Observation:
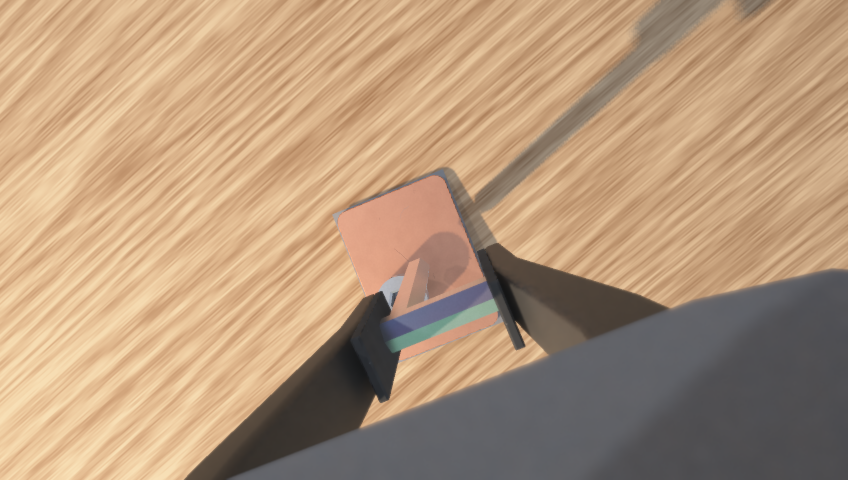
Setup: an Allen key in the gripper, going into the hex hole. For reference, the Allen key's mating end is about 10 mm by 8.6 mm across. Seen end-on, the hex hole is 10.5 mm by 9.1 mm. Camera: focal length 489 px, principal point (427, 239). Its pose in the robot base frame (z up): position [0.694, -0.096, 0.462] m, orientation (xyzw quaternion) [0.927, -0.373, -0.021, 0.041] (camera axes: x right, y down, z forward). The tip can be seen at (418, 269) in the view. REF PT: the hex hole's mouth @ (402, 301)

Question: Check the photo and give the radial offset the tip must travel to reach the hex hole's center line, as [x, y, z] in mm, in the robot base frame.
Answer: [-14.8, -4.9, 0.9]
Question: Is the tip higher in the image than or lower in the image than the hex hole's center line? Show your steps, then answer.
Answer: Tip at (418, 269), hex hole at (402, 301)
Gap along the axis ≈ 1.9 mm
Pushed straight in, it lands at (419, 268)
Its miss has a component of 32.7 px toward the top of the picture
Scale that way ≈ 2.37 px/mm
Offset = 32.7 / 2.37 = 13.8 mm
Final answer: Higher
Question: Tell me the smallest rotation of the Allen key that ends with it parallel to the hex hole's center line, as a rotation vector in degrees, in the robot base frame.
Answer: [-6, 6, 0]
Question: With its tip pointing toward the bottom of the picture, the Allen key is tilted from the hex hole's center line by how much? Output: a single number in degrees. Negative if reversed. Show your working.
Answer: Tip at (418, 269)
50 mm back along its center line: (410, 303)
If it were straight, that would be at (409, 279)
The difference has a component of 23.7 px toward the bottom of the picture
At about 3.16 px/mm, that's 23.7 / 3.16 = 7.5 mm
Its tail end leans asin(7.5 / 50) = 9° that way, so its tip points toward the top of the picture
Final answer: -9
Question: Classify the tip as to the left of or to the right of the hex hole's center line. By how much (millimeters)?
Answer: Right, 7.2 mm
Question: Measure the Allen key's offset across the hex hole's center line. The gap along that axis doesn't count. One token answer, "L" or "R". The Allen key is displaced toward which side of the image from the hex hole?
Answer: R
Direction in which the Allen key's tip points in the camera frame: [0.04, -0.16, 0.99]
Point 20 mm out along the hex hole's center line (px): (397, 308)
